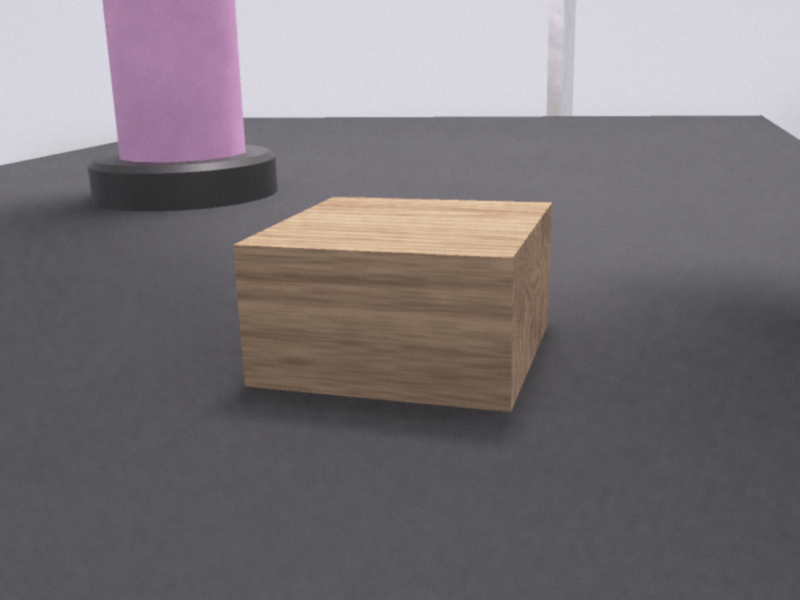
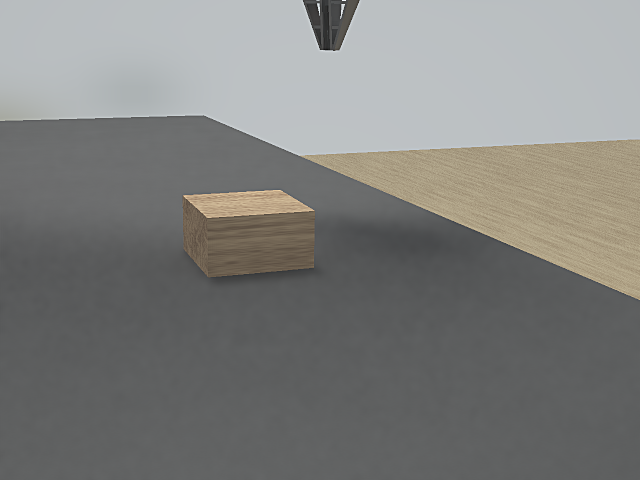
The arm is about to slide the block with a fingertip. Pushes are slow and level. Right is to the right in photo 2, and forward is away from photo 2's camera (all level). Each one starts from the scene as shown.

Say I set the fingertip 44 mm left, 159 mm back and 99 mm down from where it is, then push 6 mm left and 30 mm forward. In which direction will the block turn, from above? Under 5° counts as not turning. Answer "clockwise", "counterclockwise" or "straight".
clockwise

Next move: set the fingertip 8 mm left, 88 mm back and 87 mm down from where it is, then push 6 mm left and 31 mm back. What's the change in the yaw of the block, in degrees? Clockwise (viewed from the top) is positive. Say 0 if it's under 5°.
21

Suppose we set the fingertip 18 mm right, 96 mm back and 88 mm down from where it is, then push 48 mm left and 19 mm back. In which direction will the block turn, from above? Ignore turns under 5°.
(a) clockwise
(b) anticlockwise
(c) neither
a

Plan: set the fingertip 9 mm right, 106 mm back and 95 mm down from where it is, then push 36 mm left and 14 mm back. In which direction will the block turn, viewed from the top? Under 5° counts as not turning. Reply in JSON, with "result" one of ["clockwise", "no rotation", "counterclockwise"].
{"result": "clockwise"}
